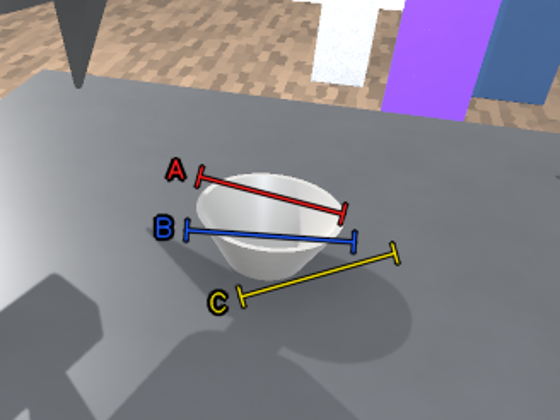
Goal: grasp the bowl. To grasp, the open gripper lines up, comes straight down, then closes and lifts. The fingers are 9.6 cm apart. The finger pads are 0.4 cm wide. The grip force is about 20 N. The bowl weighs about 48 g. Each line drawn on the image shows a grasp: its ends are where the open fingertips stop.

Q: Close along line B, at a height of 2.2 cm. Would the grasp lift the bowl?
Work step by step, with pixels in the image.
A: Open fingertips: (186, 230) and (354, 242)
Way in: clear.
The fingers overlap it by 1.2 cm from their tips.
Width at the pads: 8.3 cm
Once gripped, the pads press on it head-on.
Weight: about 48 g
Center of mass: (266, 235), 1.0 cm horizontally from the middle of where it's gripped
The pads can hold that.
Answer: Yes.
